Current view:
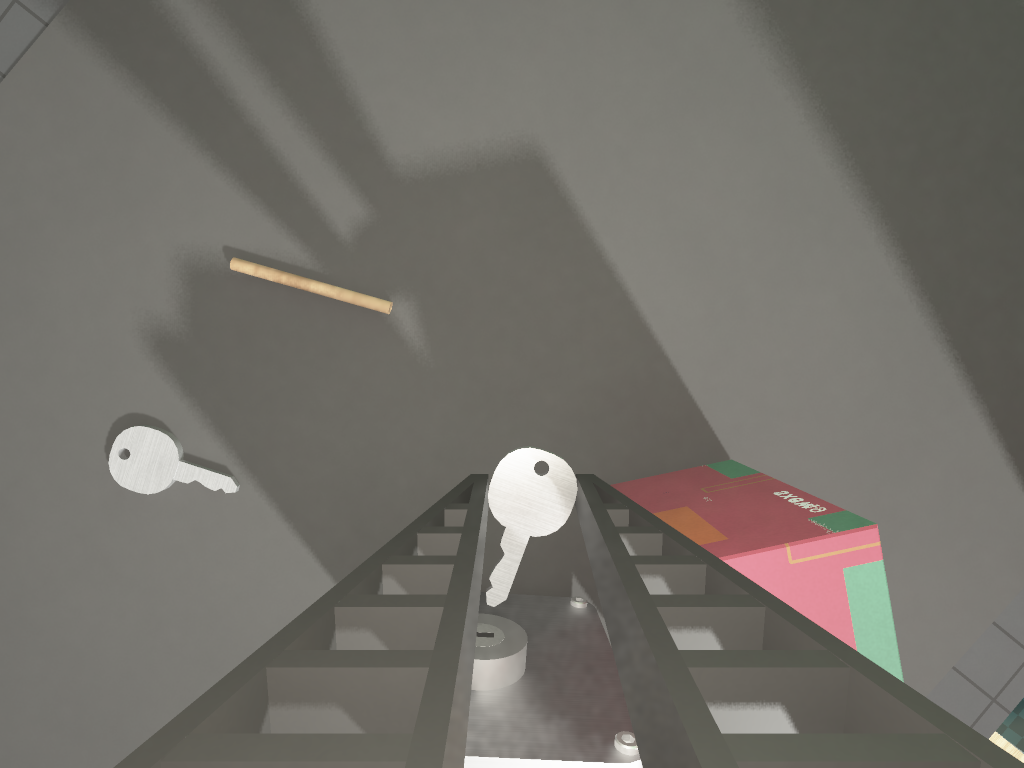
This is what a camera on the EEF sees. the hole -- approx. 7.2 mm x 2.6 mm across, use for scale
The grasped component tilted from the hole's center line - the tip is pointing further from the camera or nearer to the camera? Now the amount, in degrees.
1° nearer
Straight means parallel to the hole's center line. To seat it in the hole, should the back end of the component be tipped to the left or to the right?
left
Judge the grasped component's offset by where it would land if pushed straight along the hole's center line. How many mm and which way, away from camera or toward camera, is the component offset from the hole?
2.6 mm toward the camera.
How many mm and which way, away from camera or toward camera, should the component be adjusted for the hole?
2.6 mm away from the camera.
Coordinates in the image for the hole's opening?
(481,634)
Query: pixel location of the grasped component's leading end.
(490,604)
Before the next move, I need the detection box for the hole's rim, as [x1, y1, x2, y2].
[467, 631, 494, 637]
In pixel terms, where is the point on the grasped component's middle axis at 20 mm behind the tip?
(516,534)
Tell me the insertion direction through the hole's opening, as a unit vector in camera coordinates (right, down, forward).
[-0.07, 1.00, 0.05]
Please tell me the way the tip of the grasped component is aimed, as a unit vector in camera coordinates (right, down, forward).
[-0.34, 0.94, 0.03]
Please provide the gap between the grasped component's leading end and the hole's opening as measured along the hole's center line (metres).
0.0098
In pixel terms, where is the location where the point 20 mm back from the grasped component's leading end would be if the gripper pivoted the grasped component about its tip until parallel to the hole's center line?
(496,530)
